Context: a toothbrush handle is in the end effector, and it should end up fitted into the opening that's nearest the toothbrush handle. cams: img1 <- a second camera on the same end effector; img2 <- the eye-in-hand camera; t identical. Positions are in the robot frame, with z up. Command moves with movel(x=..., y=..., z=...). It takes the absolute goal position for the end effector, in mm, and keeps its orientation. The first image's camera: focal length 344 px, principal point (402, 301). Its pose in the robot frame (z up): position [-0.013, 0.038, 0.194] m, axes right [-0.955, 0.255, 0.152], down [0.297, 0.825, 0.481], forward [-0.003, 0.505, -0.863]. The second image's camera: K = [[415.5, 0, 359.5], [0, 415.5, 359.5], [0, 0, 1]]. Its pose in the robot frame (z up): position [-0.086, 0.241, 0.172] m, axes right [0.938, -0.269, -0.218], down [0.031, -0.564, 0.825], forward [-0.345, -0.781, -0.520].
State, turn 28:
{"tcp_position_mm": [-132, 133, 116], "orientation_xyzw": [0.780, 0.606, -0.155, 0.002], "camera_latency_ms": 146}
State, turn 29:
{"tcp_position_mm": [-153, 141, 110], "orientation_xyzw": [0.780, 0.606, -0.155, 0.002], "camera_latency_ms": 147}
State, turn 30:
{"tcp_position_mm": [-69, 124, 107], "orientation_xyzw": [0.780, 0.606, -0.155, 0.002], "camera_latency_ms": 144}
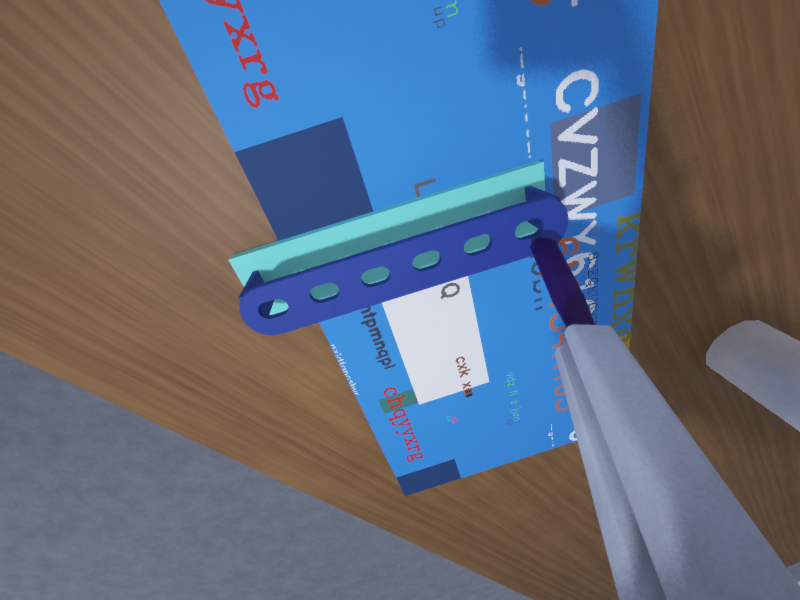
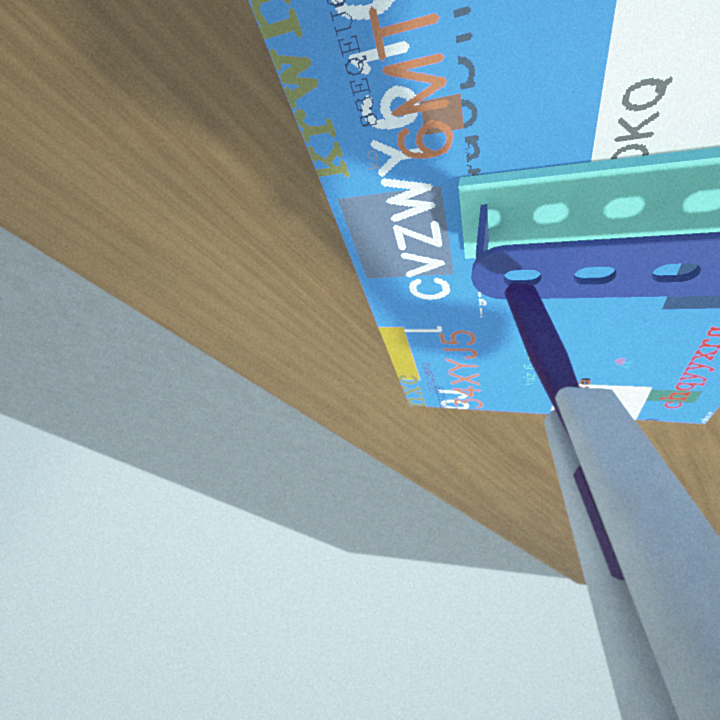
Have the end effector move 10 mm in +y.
movel(x=-69, y=134, z=107)
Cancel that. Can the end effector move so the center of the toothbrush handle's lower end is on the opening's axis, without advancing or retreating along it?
movel(x=-67, y=120, z=107)
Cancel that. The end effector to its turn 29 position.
movel(x=-153, y=141, z=110)
